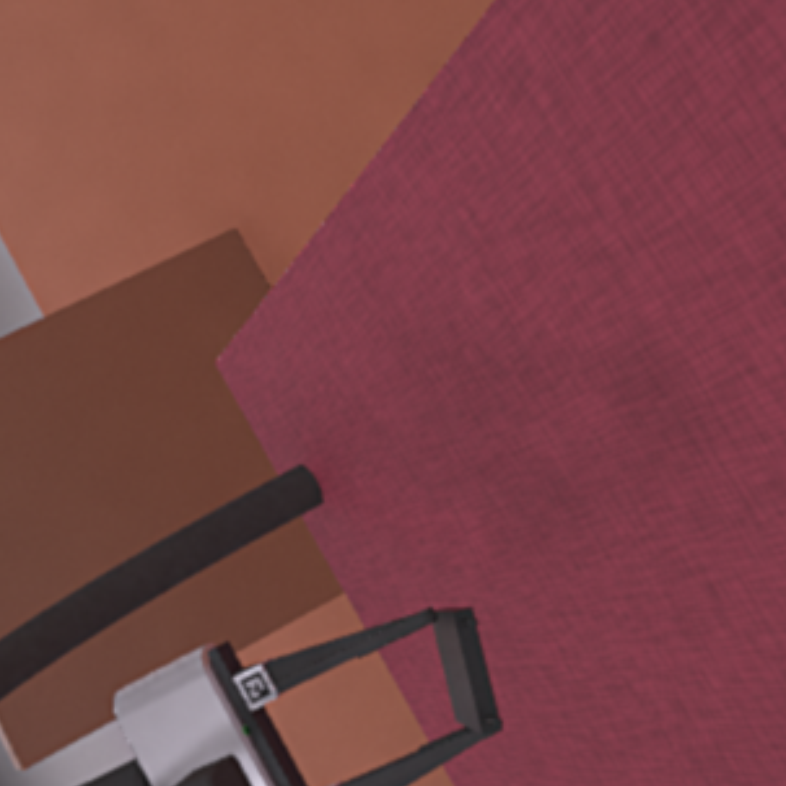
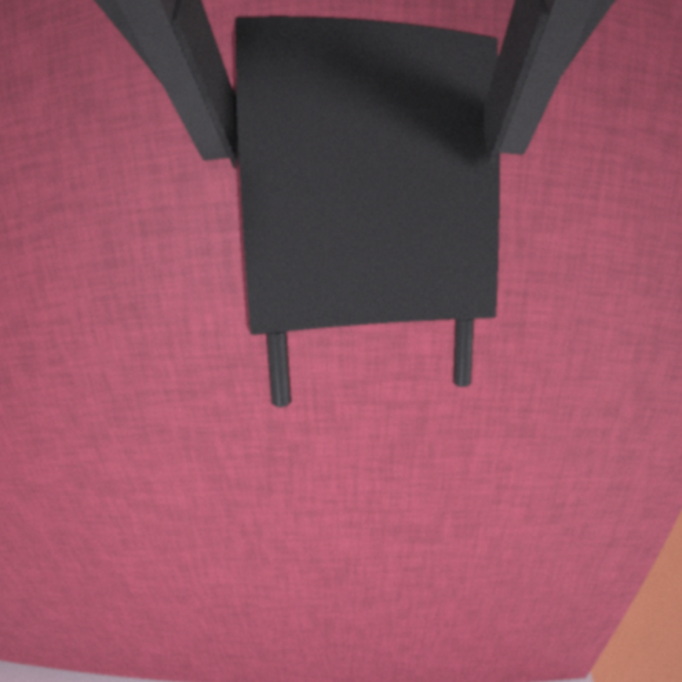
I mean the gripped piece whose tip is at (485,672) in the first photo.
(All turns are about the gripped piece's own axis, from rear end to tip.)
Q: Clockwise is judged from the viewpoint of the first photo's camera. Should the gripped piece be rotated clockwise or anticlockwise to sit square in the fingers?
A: anticlockwise
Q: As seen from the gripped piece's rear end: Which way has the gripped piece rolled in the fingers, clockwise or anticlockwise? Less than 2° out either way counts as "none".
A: anticlockwise
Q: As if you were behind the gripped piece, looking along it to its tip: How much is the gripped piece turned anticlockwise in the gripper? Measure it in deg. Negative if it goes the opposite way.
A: 17
